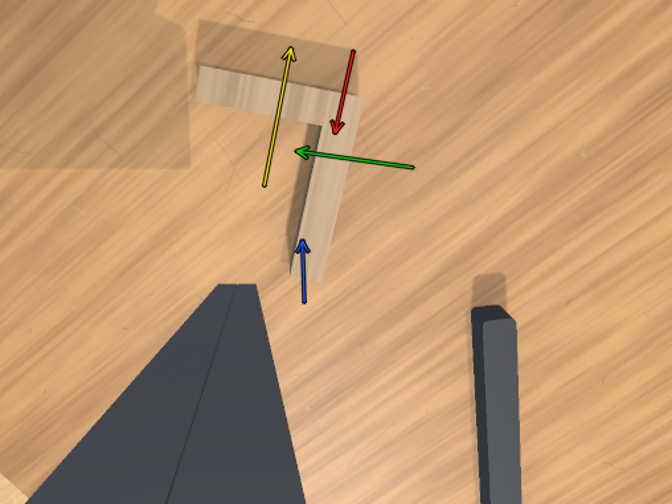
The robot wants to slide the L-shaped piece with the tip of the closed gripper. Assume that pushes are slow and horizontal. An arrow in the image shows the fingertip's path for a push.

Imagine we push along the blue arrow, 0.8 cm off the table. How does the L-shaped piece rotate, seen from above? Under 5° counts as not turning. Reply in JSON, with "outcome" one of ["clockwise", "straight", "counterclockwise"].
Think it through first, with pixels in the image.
The push goes from [304, 302] to [302, 241].
In the image, it goes mostly up.
The center of mass is at [300, 151].
The push's line passes through the center of mass.
Pushing up, through the center of mass, slides it with almost no turn.
Answer: {"outcome": "straight"}
